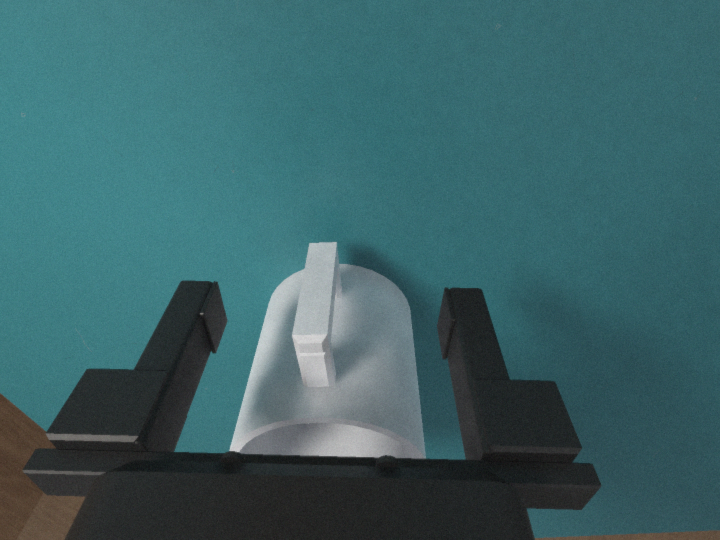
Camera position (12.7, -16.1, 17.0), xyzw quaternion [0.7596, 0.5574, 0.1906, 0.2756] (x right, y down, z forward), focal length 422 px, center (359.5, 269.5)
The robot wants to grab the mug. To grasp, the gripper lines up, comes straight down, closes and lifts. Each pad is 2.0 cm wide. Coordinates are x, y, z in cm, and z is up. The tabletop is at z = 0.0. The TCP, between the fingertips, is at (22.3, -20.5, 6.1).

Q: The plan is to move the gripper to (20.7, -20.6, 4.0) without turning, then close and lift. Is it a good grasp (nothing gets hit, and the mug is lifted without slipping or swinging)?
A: No.

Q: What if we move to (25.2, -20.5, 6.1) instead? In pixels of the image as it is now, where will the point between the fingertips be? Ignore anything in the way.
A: (356, 353)

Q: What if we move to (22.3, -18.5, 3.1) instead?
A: (382, 243)

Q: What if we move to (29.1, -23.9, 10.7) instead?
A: (301, 528)
